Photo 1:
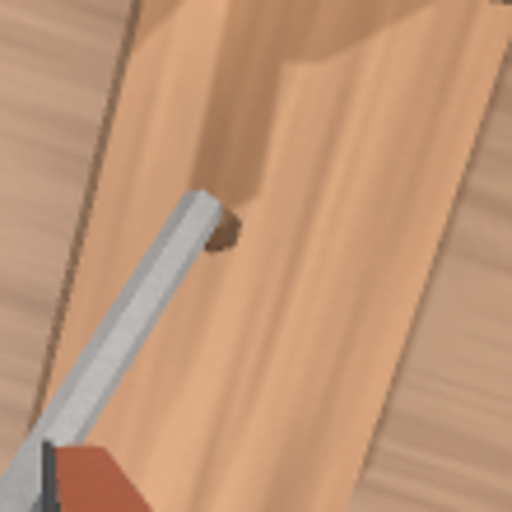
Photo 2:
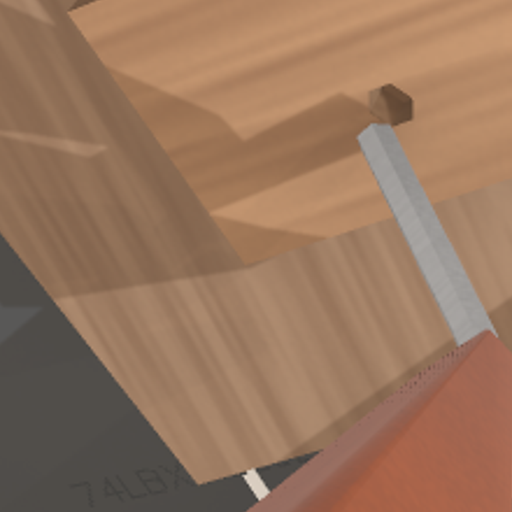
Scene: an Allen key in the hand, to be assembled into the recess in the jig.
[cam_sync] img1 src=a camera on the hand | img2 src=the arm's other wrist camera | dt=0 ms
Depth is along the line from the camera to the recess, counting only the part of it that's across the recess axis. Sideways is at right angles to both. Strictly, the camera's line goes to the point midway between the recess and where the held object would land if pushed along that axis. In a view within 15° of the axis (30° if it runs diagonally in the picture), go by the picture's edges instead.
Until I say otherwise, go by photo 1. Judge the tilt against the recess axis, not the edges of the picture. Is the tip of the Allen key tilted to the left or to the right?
The tip is tilted to the right.
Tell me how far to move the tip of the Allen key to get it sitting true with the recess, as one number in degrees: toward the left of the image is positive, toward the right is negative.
33°
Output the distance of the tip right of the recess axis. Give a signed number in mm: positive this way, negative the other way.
-0.4
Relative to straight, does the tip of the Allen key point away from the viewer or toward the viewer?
toward
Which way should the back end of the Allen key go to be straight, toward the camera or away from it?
Toward the camera, by 11°.
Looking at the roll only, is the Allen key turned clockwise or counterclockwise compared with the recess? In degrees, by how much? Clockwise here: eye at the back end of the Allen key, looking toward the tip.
counterclockwise, 13 deg
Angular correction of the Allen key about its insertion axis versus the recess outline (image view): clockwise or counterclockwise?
clockwise
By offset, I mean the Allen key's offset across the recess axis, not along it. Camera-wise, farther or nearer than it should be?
Nearer
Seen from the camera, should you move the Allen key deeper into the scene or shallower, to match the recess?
Deeper
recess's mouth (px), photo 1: (216, 230)
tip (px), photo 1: (203, 204)
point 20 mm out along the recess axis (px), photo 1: (251, 347)
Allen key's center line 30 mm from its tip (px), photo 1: (32, 475)
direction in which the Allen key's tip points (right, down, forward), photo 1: [0.49, -0.65, 0.58]
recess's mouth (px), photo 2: (390, 105)
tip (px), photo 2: (375, 136)
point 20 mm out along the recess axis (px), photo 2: (324, 237)
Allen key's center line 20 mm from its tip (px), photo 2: (453, 293)
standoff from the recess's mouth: 1.0 mm
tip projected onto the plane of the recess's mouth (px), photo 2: (378, 130)
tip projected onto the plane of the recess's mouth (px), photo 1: (202, 199)
